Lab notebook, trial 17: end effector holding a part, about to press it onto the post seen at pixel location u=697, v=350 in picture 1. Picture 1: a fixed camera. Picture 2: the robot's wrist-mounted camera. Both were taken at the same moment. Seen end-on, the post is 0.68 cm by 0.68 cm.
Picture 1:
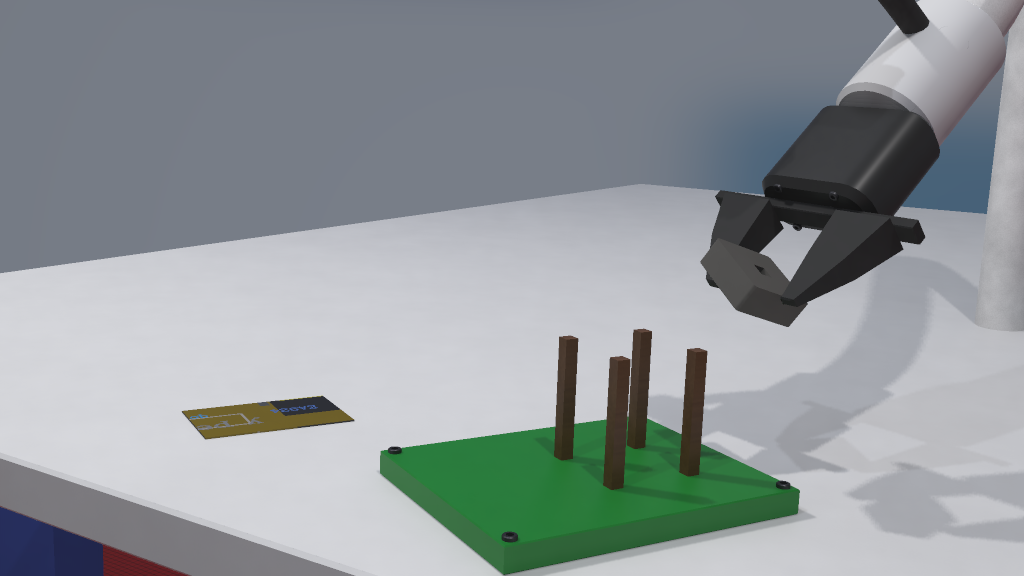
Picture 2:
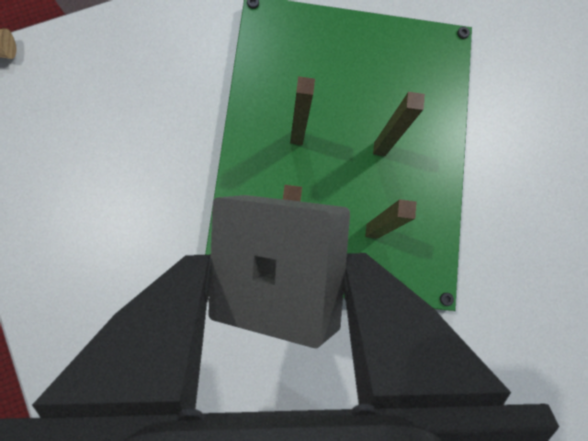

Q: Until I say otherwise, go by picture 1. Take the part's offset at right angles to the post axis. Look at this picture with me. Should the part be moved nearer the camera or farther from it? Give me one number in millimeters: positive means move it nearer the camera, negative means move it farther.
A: +18.3 mm
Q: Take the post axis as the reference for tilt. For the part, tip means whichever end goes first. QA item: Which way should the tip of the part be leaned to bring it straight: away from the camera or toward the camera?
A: The tip should be leaned 11° toward the camera.
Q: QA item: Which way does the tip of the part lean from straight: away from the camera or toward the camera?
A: The tip leans 11° away from the camera.
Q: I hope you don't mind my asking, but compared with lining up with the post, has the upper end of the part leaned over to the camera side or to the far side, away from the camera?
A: Camera side
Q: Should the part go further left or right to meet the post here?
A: left
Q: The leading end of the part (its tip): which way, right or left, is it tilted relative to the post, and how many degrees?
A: Left, 32°
